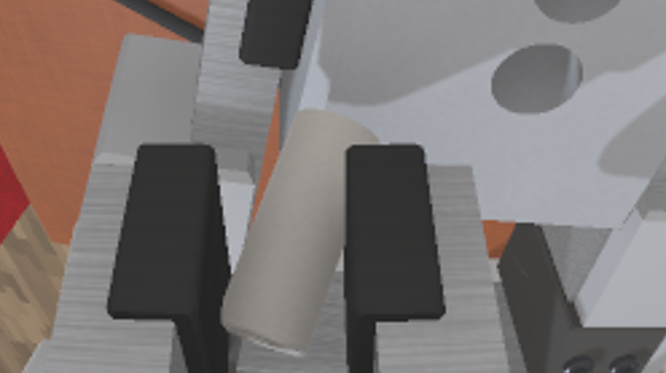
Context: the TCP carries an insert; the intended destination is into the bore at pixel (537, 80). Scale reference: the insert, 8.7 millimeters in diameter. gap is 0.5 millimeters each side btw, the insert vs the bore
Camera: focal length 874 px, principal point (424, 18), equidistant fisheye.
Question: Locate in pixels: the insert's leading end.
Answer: (337, 130)
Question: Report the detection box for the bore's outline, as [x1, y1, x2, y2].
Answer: [491, 43, 583, 114]
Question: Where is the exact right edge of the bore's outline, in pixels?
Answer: (583, 71)
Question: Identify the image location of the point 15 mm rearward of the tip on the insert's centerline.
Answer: (283, 274)
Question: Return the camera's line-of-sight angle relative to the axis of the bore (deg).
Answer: 44
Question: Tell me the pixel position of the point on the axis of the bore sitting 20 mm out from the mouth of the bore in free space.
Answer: (584, 231)
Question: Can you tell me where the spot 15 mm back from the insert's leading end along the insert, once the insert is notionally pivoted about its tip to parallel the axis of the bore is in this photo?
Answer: (345, 254)
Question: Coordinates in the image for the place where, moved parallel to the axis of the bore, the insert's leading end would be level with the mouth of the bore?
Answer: (335, 97)
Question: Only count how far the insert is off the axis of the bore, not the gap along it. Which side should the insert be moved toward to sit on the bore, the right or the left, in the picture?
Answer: right
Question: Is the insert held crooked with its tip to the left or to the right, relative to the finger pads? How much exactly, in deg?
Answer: 20 degrees right
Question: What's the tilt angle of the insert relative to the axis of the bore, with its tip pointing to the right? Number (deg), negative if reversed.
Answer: 26
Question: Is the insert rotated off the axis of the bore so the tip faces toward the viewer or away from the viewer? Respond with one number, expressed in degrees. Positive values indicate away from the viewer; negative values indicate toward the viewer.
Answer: -19
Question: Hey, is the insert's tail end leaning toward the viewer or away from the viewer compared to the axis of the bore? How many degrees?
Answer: 19 degrees away
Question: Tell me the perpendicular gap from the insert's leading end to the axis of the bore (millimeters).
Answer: 21
